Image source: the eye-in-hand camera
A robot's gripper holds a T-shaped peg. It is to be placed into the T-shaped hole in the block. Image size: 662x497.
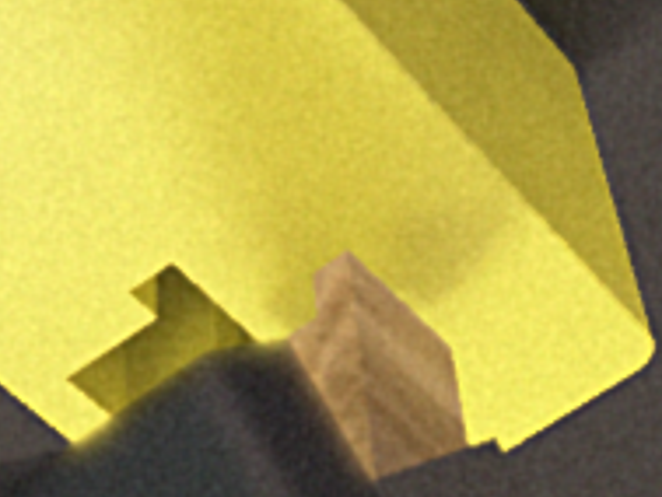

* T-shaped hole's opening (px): (162, 360)
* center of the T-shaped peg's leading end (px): (335, 343)
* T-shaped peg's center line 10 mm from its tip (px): (343, 414)
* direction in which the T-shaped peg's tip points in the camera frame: [-0.12, -0.59, 0.79]
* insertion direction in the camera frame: [-0.12, -0.59, 0.79]
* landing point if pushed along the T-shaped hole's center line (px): (331, 303)
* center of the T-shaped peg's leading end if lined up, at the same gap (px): (162, 401)
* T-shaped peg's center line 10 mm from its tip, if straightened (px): (343, 414)
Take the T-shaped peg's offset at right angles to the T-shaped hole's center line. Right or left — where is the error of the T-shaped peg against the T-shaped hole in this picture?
Right
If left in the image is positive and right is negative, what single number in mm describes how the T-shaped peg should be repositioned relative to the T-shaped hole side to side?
+17 mm
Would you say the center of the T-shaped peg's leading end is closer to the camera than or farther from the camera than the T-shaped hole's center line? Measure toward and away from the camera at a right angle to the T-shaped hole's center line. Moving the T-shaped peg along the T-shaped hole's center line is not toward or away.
closer
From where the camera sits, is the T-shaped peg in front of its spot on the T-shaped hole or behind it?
in front
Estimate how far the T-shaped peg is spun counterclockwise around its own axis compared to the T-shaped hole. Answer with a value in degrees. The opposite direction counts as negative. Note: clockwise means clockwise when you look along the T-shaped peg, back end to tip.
1
